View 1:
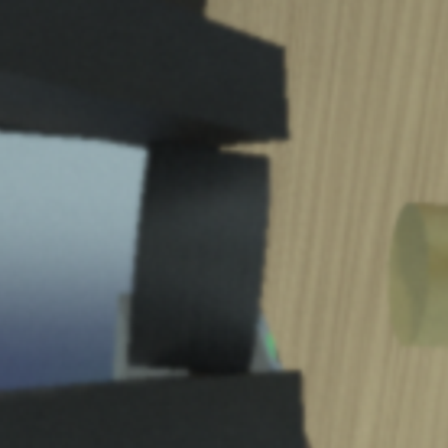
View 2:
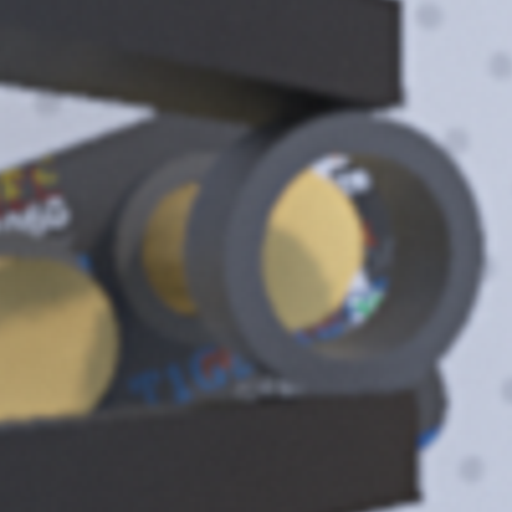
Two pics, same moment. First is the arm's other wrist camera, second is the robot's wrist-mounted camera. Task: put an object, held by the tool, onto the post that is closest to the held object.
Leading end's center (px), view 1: [259, 266]
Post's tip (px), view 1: [407, 274]
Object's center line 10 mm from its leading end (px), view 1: [159, 255]
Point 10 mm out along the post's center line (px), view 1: [318, 270]
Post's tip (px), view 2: [282, 247]
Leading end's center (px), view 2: [307, 247]
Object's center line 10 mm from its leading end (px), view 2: [351, 255]
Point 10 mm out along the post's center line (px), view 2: [308, 246]
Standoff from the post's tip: 16.6 mm
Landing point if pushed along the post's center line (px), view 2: [265, 248]
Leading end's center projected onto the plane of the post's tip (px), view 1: [412, 272]
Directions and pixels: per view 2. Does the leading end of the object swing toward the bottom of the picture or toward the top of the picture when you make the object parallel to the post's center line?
Down
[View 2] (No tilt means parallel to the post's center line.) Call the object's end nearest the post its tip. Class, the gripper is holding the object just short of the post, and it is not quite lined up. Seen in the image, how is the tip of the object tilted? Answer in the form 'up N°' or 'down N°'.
up 4°
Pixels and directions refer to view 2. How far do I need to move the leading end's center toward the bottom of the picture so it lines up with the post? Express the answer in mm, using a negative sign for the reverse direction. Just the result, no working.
-0.1
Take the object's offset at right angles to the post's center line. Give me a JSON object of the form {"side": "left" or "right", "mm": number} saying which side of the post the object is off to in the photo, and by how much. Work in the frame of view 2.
{"side": "left", "mm": 1.8}
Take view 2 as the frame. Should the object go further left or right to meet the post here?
right
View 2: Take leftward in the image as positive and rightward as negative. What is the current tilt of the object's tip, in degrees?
7°
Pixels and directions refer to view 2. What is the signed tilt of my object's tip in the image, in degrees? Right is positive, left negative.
-7°
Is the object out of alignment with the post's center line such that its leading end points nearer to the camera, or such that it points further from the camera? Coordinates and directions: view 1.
Nearer
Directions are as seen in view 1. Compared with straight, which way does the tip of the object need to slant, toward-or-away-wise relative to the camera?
Away from the camera
